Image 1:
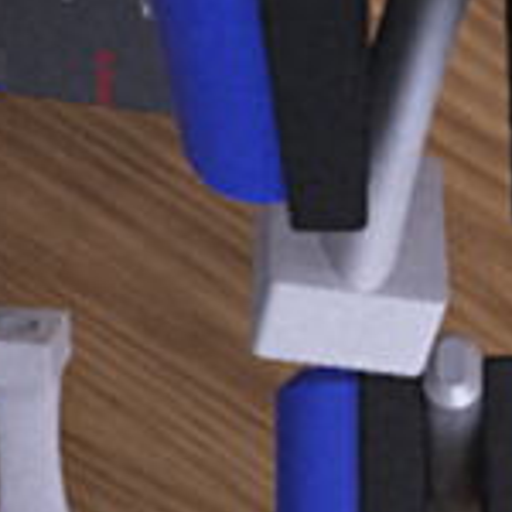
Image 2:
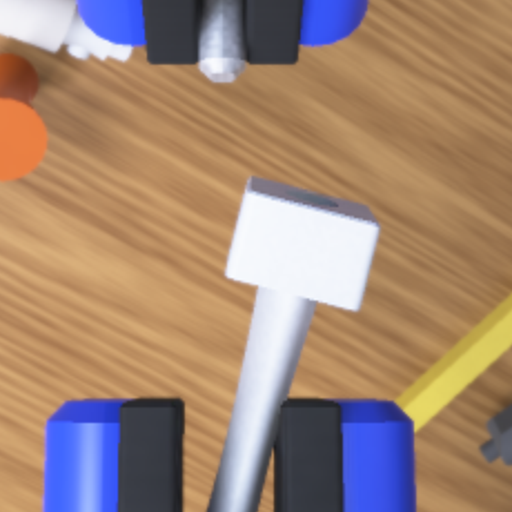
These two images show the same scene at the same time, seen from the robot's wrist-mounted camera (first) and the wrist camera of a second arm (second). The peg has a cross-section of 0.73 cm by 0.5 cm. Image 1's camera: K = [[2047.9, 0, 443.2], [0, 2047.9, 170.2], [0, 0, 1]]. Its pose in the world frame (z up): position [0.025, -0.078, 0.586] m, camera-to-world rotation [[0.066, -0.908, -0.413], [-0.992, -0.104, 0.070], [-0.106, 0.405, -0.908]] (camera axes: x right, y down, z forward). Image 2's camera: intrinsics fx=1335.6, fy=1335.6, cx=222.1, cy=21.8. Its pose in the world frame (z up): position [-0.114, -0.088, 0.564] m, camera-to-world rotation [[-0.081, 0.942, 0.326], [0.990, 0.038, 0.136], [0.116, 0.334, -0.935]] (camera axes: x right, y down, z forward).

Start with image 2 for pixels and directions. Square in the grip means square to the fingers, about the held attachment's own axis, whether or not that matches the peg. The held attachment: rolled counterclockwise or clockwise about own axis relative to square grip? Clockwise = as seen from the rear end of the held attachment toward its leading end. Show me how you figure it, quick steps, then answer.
Across its leading end, its midline runs from [248, 181] to [375, 214]
Square in the fingers, that would run from [248, 182] to [375, 214]
So it's rolled about 2° counterclockwise
Final answer: Counterclockwise
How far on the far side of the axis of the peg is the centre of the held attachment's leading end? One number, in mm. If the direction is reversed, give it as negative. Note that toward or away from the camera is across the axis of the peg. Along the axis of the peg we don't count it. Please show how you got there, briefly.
Image 2: leading end at [311, 198], peg at [222, 77]
Image 1: leading end at [335, 291], peg at [452, 362]
Let g be the gap along the axis, d the offset away from image 2's camera, and s the offset to the right in image 2
s ≈ 9.3 mm
In image 2 it looks 12.6 mm out along the axis: 0.97 g + 0.23 d - 0.01 s = 12.6
In image 1 it looks 5.7 mm out along the axis: 0.43 g + 0.9 d - 0.04 s = 5.7
Solving: g = 13.0 mm, d = 0.6 mm
Final answer: 0.6
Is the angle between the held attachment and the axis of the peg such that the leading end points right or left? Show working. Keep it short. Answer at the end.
Leading end at [311, 198]
30 mm back along its center line: [240, 478]
If it were straight, that would be at [317, 504]
The difference has a component of 76.2 px left
At about 9.92 px/mm, that's 76.2 / 9.92 = 7.7 mm
Its rear end leans asin(7.7 / 30) = 15° that way, so its leading end points right
Final answer: Right
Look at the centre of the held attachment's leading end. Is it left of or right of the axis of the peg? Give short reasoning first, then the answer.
Leading end at [311, 198], peg at [222, 77]
Gap along the axis ≈ 12.8 mm
Pushed straight on, it lands at [309, 78]
Its miss has a component of 87.0 px right
Scale that way ≈ 9.4 px/mm
Offset = 87.0 / 9.4 = 9.3 mm
Final answer: Right
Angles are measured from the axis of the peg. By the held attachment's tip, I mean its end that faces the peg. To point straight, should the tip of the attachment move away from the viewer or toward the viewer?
away
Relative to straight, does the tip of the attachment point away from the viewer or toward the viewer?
toward
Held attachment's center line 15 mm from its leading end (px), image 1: [376, 160]
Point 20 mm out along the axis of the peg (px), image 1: [451, 250]
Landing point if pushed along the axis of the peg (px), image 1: [343, 360]
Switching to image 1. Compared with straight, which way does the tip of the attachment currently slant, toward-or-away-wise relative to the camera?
Toward the camera
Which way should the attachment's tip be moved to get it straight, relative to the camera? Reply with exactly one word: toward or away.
away
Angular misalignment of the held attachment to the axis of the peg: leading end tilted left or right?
Left
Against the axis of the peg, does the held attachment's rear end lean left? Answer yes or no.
No
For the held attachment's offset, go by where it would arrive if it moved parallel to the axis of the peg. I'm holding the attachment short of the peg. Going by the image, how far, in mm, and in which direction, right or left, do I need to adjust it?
9.2 mm, right
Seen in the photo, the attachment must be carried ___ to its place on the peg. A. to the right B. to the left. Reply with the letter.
A
